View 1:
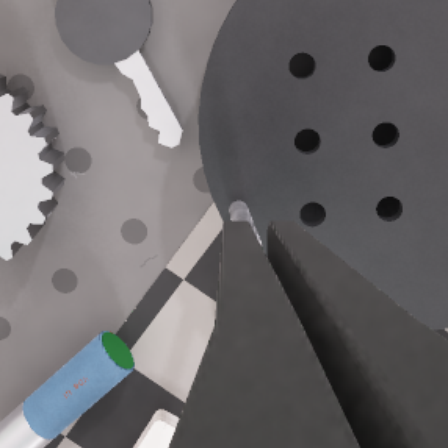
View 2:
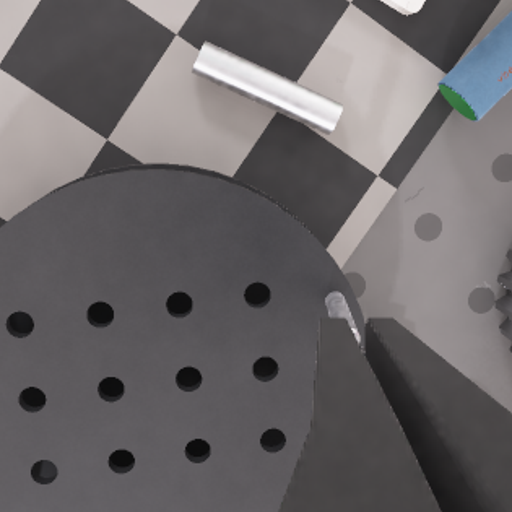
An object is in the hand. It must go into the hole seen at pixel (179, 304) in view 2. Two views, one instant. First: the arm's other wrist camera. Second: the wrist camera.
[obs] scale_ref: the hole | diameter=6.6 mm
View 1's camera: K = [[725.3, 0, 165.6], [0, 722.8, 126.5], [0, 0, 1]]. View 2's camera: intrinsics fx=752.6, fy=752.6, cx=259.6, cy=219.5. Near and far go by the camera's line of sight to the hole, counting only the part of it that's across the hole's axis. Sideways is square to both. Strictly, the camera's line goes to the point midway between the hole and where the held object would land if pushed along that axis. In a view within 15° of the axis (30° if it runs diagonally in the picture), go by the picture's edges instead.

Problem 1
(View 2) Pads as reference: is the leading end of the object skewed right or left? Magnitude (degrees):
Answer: 0 degrees
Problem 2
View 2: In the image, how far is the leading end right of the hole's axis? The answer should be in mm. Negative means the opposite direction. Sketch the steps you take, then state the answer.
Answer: Leading end at (335, 300), hole at (179, 304)
Gap along the axis ≈ 1.6 mm
Pushed straight in, it lands at (333, 298)
Its miss has a component of 149.0 px right
Scale that way ≈ 4.05 px/mm
Offset = 149.0 / 4.05 = 36.8 mm
Answer: +36.8
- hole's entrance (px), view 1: (389, 209)
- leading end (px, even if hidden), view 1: (238, 209)
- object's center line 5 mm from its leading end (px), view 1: (240, 214)
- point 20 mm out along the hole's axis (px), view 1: (408, 234)
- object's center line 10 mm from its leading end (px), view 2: (339, 312)
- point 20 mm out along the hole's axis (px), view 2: (177, 329)
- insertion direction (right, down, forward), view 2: [-0.09, -0.16, 0.98]
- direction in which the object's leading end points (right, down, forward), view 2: [0.00, -0.17, 0.98]
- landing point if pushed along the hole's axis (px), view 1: (238, 207)
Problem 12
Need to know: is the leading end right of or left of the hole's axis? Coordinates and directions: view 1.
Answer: left
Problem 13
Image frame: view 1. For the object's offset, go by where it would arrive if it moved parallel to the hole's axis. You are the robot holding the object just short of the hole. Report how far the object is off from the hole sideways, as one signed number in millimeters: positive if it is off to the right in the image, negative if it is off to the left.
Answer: -35.8 mm
